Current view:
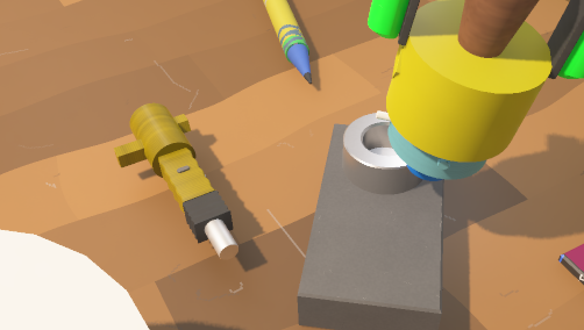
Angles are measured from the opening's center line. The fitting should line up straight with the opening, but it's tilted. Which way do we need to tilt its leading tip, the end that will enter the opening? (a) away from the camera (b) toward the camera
b
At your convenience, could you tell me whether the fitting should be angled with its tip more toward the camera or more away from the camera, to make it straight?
Toward
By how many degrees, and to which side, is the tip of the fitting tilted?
10° to the left
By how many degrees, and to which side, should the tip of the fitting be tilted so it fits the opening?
10° to the right
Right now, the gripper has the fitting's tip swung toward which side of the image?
Left
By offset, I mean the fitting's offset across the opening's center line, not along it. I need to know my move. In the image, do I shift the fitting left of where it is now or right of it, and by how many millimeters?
Left of it, 12.3 mm
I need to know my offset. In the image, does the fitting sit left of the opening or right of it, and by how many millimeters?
Right of it, 12.3 mm
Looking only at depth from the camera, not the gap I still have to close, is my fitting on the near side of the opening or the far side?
It's on the near side.
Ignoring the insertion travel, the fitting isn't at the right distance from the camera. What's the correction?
Move it farther from the camera.
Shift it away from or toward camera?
Away
